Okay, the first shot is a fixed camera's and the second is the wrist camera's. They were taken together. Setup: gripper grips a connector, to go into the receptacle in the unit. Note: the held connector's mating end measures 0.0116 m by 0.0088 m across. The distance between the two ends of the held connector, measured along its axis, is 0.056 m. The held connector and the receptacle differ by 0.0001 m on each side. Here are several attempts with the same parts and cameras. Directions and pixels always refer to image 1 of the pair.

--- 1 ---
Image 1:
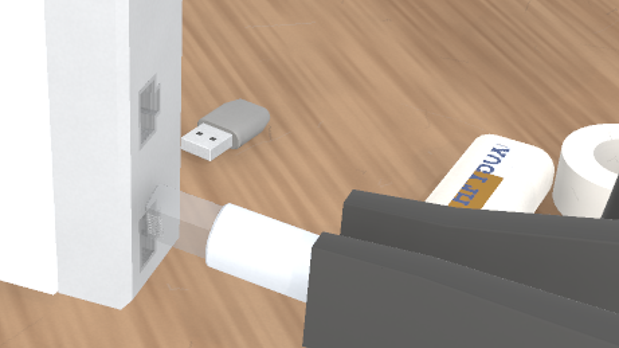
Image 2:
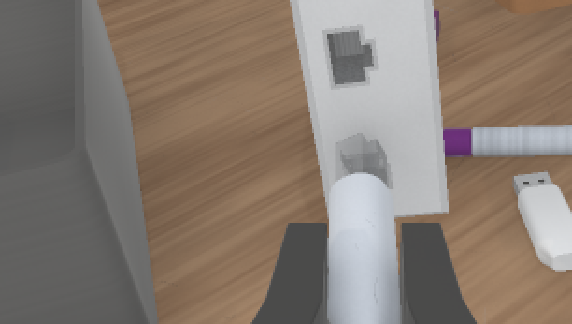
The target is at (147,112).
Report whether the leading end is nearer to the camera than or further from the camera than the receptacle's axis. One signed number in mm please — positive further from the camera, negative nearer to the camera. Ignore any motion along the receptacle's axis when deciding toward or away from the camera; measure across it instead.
13.5

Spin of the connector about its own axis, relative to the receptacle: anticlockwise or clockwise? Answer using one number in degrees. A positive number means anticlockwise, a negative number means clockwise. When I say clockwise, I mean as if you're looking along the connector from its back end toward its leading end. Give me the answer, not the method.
21

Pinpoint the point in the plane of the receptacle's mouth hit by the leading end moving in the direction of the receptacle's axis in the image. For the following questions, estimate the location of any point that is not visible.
(147,209)

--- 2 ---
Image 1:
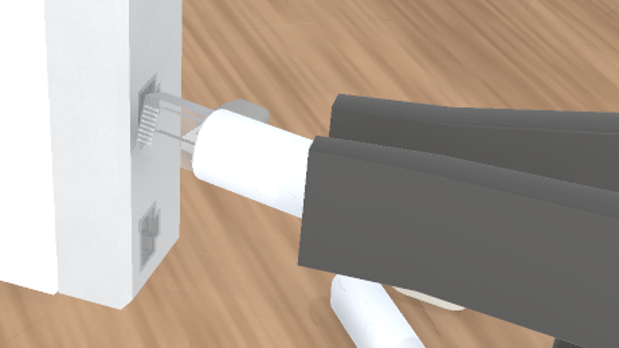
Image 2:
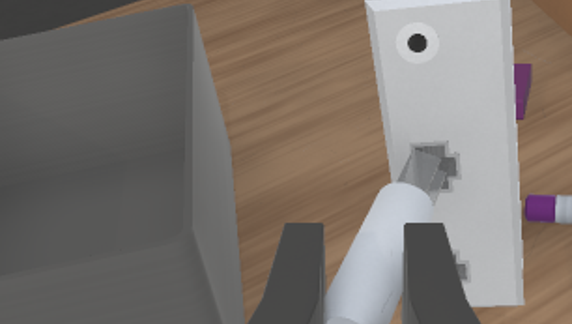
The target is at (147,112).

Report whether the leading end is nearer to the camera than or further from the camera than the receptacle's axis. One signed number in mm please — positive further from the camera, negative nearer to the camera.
-1.9

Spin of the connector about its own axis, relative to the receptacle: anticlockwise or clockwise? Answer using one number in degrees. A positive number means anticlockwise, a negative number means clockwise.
-20

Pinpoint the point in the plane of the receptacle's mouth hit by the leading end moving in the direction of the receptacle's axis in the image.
(142,119)
